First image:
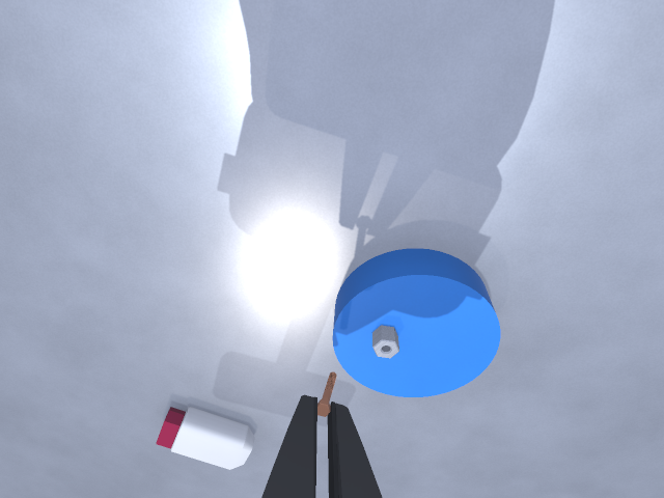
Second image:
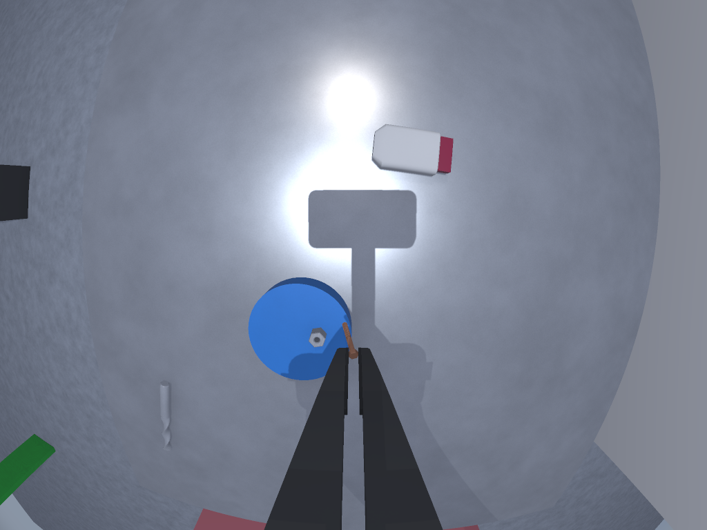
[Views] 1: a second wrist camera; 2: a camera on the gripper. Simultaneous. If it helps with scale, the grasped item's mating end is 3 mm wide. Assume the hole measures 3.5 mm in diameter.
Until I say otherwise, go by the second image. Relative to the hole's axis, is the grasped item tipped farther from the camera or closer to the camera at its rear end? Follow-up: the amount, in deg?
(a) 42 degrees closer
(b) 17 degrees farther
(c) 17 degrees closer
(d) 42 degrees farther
b
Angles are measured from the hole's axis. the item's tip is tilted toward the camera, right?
yes
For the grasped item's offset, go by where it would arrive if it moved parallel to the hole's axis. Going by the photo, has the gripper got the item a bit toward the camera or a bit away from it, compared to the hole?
A bit toward the camera, 16.6 mm.
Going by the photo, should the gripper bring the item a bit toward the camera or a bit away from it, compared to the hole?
A bit away from the camera, 16.6 mm.
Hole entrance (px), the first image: (386, 349)
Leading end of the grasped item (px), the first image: (333, 375)
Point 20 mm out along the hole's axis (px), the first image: (388, 389)
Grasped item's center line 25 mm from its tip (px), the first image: (323, 408)
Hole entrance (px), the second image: (316, 340)
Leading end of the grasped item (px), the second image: (344, 324)
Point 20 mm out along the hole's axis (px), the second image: (313, 354)
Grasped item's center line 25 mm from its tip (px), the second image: (353, 354)
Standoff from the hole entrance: 7.4 mm
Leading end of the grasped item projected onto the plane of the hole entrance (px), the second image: (344, 319)
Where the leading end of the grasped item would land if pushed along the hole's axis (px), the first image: (334, 361)
